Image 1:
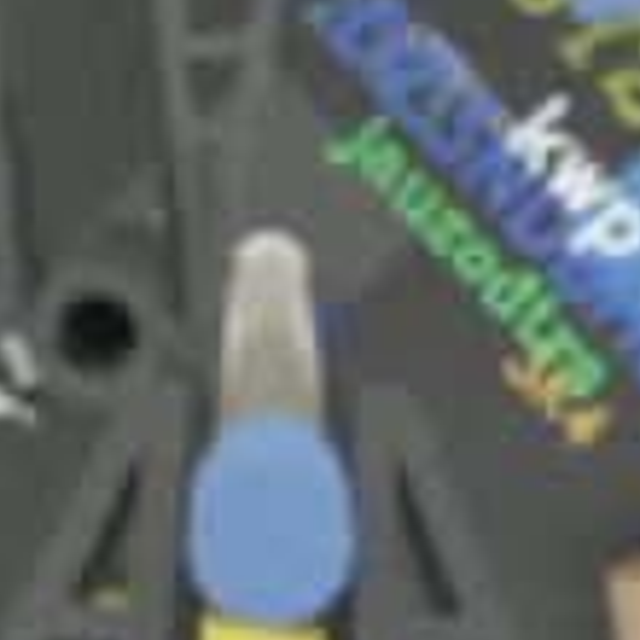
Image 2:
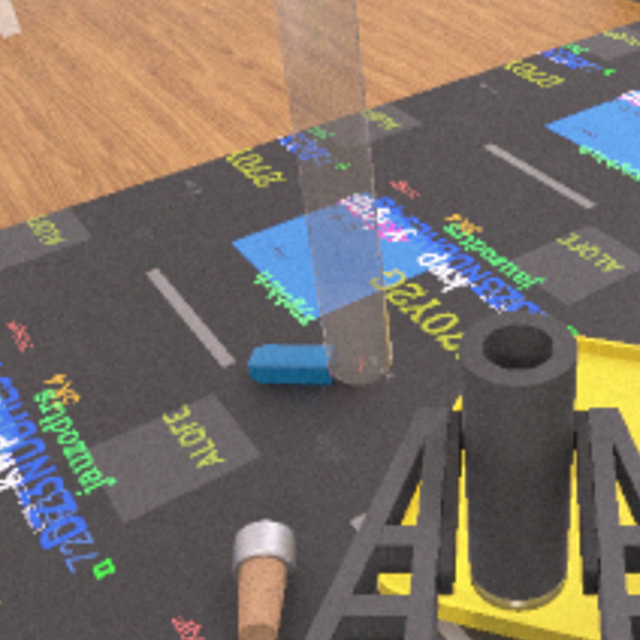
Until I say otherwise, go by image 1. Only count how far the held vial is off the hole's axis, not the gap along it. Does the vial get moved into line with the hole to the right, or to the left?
left
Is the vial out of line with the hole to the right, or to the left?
right
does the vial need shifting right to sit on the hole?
no
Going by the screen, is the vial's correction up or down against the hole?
The correction is down on the screen.
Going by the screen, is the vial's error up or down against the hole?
The error is up on the screen.
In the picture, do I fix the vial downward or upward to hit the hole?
Fix it downward in the picture.
